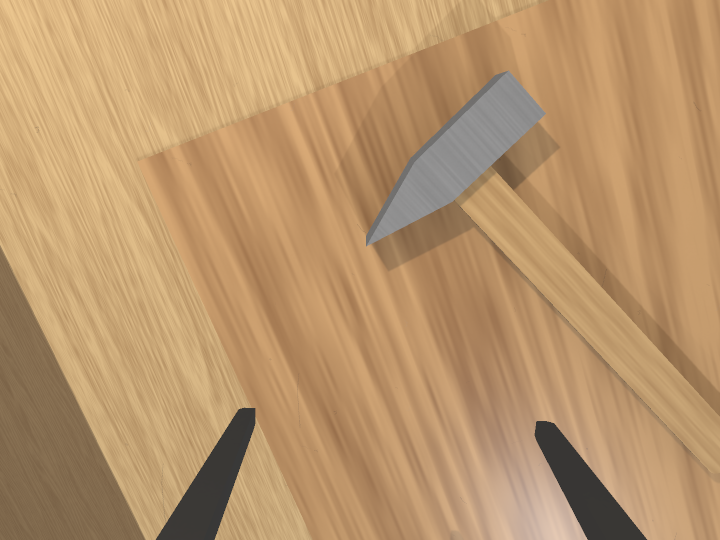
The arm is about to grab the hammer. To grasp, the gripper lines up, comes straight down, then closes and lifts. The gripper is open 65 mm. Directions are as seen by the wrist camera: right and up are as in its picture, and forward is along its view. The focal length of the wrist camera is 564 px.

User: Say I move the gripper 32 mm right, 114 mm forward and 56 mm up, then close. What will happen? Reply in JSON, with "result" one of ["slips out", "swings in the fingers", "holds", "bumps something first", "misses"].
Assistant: {"result": "bumps something first"}

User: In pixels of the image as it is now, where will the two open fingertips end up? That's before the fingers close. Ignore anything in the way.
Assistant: (378, 218) and (528, 225)

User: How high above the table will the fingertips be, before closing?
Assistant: 9 mm

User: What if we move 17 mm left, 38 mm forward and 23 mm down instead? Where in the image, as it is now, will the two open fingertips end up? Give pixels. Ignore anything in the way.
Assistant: (221, 459) and (438, 469)

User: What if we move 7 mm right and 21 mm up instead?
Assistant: (287, 323) and (567, 335)

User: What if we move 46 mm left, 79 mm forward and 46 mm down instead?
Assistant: (172, 483) and (346, 490)

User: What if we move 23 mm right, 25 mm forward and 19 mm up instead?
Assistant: (354, 321) and (588, 332)
